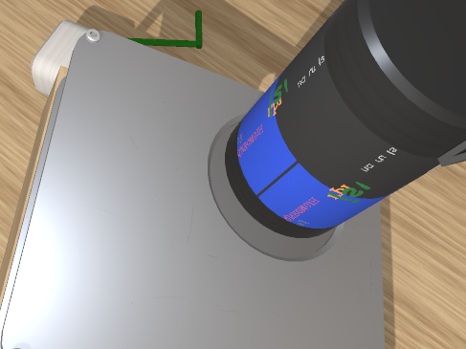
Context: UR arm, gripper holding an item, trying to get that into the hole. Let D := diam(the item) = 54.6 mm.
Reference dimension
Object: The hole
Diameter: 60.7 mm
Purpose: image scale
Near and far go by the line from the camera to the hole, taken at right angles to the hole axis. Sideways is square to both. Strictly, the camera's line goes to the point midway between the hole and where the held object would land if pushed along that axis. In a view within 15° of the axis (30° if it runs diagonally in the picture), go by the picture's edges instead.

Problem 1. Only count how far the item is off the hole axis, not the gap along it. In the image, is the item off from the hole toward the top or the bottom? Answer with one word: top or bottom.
top
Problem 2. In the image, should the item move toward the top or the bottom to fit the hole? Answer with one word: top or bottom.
bottom
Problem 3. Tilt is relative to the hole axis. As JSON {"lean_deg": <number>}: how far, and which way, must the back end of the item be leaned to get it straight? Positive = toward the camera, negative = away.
{"lean_deg": -3}
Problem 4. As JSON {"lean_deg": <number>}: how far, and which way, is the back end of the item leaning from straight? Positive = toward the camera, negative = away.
{"lean_deg": 3}
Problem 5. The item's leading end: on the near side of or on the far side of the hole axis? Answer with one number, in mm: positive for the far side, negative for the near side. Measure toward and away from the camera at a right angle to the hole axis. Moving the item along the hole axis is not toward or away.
1.5
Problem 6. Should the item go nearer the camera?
Yes
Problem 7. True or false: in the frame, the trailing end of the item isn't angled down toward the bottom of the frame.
True
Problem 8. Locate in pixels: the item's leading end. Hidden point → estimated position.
(286, 174)
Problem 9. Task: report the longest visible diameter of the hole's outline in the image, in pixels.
152 px
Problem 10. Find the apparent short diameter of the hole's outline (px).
115 px
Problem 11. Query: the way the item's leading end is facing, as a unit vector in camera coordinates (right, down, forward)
[-0.33, 0.36, 0.87]
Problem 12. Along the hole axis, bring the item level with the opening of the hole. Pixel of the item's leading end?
(280, 178)
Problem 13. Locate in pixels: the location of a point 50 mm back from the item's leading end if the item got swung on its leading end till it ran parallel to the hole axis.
(374, 110)
